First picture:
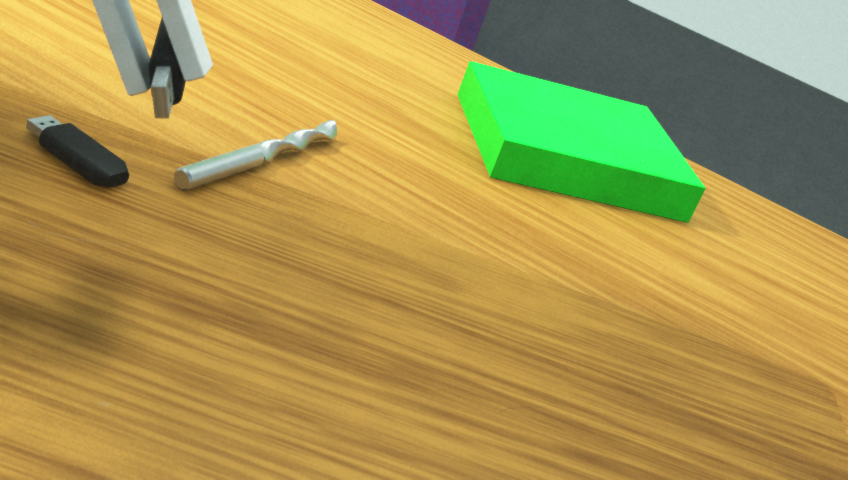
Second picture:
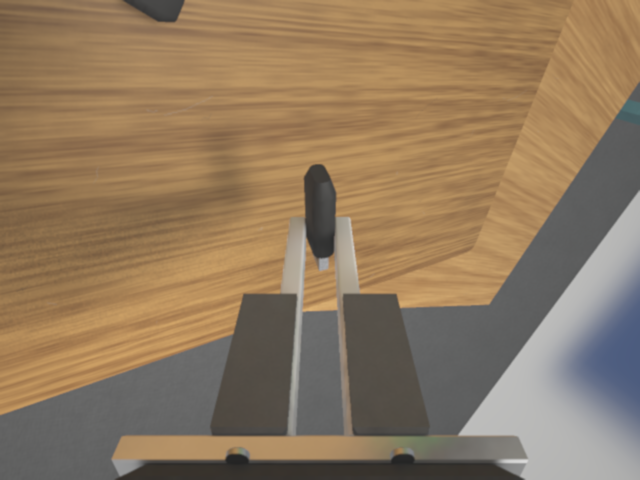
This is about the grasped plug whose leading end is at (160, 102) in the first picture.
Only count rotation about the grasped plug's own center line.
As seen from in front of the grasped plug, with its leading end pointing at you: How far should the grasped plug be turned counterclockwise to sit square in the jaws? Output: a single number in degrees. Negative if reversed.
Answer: 18

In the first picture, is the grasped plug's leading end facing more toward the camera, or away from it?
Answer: Toward

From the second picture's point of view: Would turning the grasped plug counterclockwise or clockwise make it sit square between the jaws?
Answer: Clockwise

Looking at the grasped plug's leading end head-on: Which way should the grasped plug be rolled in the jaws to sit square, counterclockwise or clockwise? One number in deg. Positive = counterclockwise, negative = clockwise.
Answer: 18
